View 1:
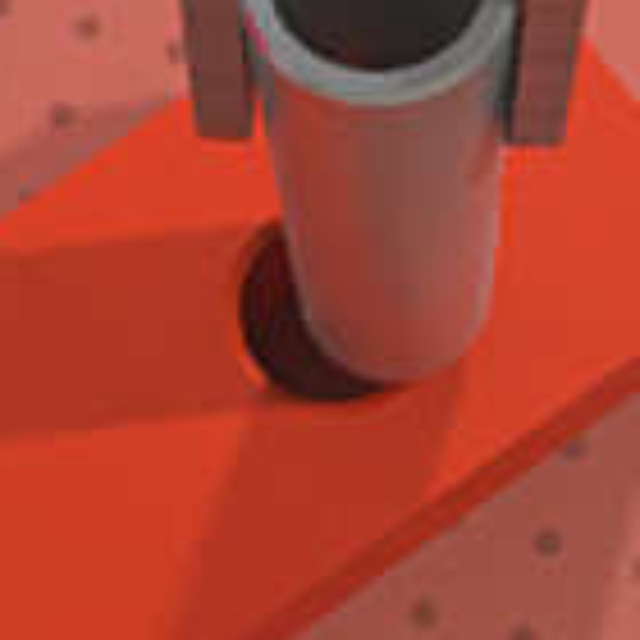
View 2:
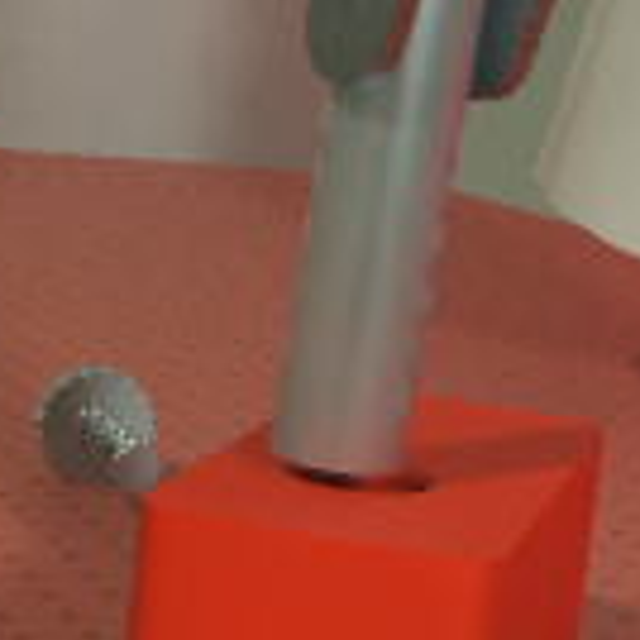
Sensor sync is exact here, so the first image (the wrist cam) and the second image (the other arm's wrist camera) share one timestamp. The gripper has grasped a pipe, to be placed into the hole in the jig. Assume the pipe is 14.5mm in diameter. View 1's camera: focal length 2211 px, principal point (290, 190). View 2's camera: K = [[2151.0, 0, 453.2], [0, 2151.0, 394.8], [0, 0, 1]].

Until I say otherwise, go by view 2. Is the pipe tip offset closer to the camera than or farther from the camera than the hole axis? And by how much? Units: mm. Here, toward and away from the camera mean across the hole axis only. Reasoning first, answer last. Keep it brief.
View 2: tip at (334, 456), hole at (360, 474)
View 1: tip at (394, 288), hole at (333, 305)
Let g be the gap along the axis, d the offset away from view 2's camera, and s the offset to the right in view 2
s ≈ -3.0 mm
In view 2 it looks 1.6 mm out along the axis: 0.98 g + 0.22 d = 1.6
In view 1 it looks 1.0 mm out along the axis: 0.21 g - 0.69 d + 0.69 s = 1.0
Solving: g = 2.5 mm, d = -3.7 mm
So: closer, 3.7 mm

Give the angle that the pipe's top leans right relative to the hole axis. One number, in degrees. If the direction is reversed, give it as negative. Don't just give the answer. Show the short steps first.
Tip at (334, 456)
30 mm back along its center line: (382, 181)
If it were straight, that would be at (366, 177)
The difference has a component of 16.9 px right
At about 9.56 px/mm, that's 16.9 / 9.56 = 1.8 mm
Its top leans asin(1.8 / 30) = 3° that way, so its tip points left
So: 3

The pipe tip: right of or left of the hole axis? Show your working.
Tip at (334, 456), hole at (360, 474)
Gap along the axis ≈ 2.5 mm
Pushed straight in, it lands at (332, 478)
Its miss has a component of 27.6 px left
Scale that way ≈ 9.24 px/mm
Offset = 27.6 / 9.24 = 3.0 mm
So: left

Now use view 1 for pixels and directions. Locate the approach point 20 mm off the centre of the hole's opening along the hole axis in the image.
(329, 242)

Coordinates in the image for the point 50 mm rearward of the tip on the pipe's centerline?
(380, 34)

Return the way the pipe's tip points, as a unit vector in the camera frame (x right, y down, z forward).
[0.06, 0.32, 0.95]

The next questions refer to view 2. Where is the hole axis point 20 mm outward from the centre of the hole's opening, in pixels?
(381, 294)

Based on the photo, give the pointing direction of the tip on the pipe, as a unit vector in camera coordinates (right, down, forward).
[-0.18, 0.96, 0.20]

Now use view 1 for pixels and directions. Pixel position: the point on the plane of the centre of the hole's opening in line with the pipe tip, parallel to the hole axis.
(394, 296)

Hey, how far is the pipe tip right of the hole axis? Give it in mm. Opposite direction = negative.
4.7

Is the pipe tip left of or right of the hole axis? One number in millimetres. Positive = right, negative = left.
4.7
